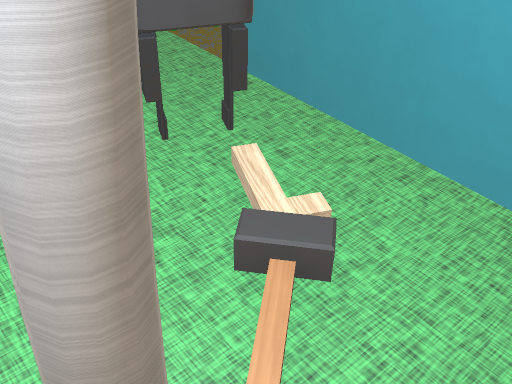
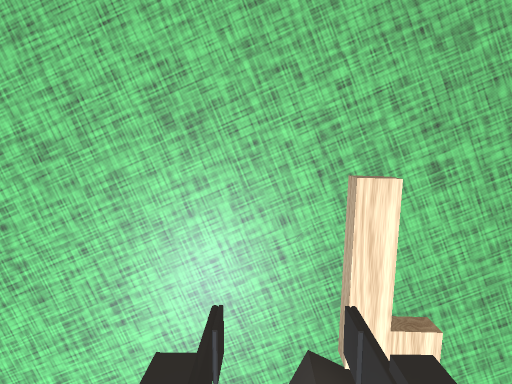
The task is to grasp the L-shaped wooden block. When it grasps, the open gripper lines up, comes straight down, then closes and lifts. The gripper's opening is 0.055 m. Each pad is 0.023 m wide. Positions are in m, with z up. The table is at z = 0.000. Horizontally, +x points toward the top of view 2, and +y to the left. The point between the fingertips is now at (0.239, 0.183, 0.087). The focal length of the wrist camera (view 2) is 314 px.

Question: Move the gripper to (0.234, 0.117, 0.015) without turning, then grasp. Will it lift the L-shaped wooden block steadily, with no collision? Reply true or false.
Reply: true

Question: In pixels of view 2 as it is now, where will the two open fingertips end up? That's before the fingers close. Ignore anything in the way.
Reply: (333, 277) and (414, 278)

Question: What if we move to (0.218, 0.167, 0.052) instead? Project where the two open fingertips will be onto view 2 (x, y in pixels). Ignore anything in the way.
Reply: (259, 330) and (354, 331)

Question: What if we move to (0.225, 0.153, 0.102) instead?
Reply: (291, 382) and (424, 383)
